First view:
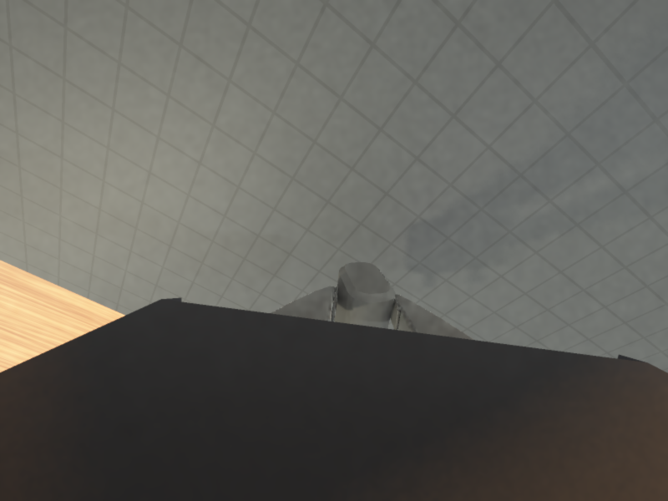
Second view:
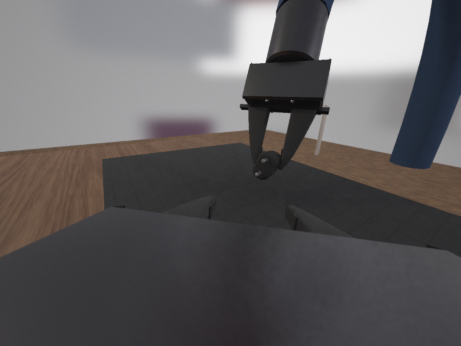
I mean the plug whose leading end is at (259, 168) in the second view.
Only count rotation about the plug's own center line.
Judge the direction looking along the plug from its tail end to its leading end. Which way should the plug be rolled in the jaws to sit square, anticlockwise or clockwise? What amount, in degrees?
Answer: 17.9° clockwise

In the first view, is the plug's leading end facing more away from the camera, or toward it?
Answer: away
